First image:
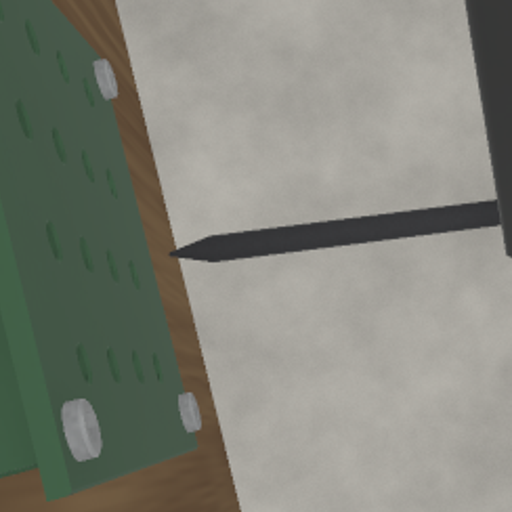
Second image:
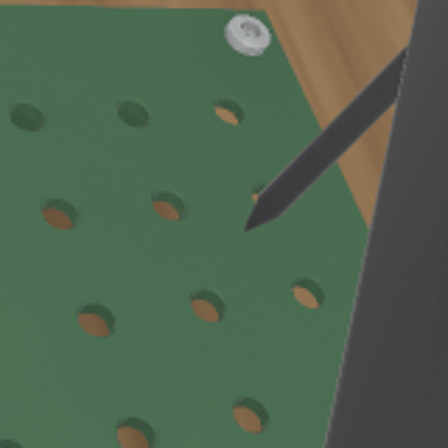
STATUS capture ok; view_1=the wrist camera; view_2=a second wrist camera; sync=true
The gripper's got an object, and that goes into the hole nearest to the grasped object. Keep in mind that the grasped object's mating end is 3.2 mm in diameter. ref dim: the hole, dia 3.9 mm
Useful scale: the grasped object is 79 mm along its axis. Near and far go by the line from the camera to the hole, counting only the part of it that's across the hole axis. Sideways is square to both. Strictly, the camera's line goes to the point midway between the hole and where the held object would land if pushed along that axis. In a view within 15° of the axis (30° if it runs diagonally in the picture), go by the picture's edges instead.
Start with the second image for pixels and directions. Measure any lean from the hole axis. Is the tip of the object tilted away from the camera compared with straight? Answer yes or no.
no
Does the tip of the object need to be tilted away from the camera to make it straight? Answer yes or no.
yes
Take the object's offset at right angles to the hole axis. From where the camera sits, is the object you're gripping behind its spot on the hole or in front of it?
Behind
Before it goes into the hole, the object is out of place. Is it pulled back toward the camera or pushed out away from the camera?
Pushed out
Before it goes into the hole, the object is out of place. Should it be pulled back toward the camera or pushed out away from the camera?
Pulled back
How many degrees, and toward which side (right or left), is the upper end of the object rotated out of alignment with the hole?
7° to the right
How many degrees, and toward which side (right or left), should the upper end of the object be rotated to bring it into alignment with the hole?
7° to the left
